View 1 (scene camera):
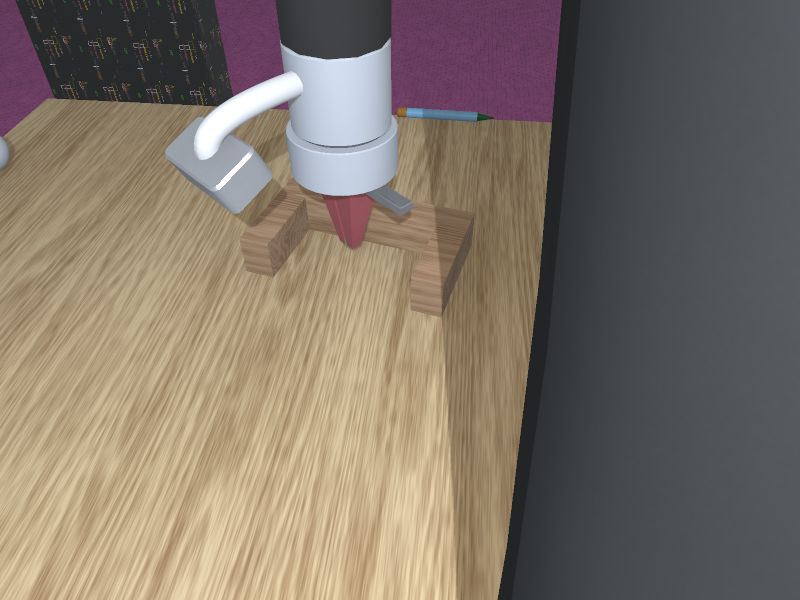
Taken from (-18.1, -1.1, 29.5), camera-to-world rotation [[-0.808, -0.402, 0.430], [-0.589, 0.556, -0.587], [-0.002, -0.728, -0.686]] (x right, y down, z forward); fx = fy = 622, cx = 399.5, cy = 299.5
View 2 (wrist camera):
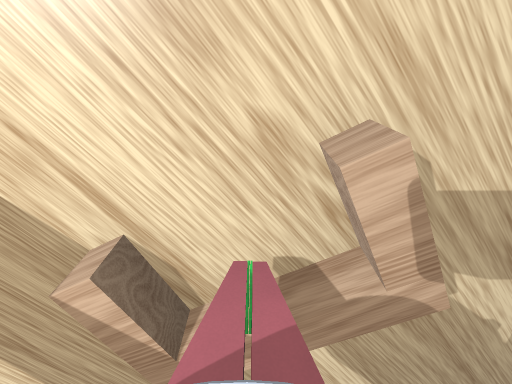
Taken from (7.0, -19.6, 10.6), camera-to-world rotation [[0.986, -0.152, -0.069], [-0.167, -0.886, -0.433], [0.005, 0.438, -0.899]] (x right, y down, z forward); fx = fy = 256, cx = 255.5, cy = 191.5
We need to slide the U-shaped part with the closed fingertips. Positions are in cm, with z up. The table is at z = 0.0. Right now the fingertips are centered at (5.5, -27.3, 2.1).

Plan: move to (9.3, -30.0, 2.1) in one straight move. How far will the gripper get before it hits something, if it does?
About 2.7 cm

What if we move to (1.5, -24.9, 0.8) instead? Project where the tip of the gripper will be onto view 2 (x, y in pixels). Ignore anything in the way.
(152, 218)

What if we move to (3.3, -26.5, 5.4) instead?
(175, 332)
